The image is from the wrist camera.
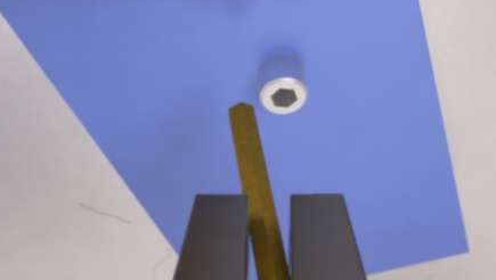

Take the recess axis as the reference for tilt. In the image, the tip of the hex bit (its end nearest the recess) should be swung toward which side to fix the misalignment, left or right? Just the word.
right
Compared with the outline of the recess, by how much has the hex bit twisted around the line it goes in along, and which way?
Clockwise, 18°.
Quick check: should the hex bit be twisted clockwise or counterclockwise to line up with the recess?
counterclockwise
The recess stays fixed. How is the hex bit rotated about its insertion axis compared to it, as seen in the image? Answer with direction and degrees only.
clockwise 18 degrees
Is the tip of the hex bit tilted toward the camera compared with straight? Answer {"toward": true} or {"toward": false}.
{"toward": false}
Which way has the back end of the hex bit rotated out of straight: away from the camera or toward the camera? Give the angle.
Toward the camera, 3°
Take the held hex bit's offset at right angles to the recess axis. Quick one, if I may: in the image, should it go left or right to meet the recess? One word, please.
right
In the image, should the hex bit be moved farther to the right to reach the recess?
Yes
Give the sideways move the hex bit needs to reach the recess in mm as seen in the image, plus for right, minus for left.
+6 mm
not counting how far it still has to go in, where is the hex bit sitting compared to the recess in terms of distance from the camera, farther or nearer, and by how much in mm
nearer, 7 mm
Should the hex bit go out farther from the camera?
Yes
